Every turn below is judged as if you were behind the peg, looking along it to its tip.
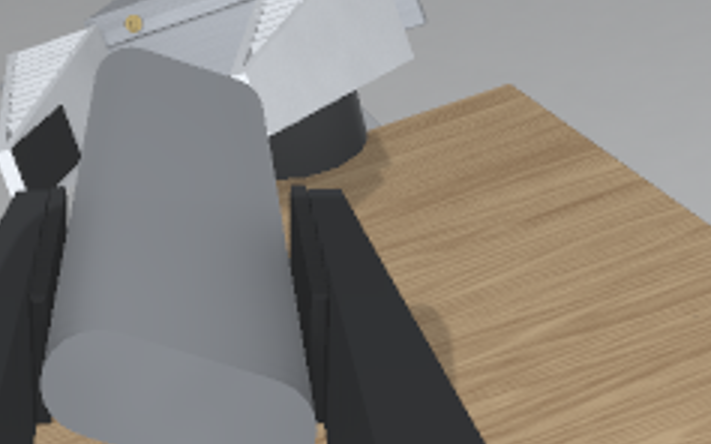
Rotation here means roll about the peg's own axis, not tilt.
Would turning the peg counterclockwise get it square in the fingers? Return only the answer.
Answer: Yes
